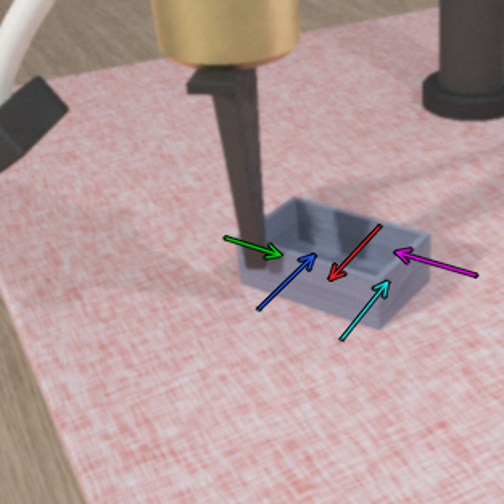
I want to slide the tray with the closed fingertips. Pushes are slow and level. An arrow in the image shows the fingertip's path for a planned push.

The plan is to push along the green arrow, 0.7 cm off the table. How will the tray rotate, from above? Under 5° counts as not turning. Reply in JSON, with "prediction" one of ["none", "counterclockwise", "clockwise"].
{"prediction": "none"}
